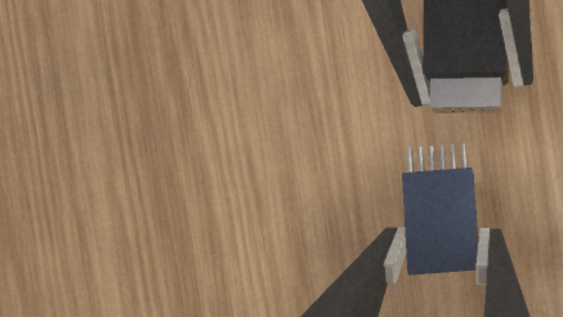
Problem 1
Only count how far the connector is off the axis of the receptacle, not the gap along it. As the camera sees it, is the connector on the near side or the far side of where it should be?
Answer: the near side
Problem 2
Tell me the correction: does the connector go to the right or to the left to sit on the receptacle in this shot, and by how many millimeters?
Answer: To the right, 7.2 millimeters
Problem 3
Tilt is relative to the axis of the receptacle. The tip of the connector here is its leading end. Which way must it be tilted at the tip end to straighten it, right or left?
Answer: right
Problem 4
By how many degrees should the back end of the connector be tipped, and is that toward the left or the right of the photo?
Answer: 4°, toward the left.
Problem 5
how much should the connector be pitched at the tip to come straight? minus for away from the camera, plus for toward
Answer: +4°
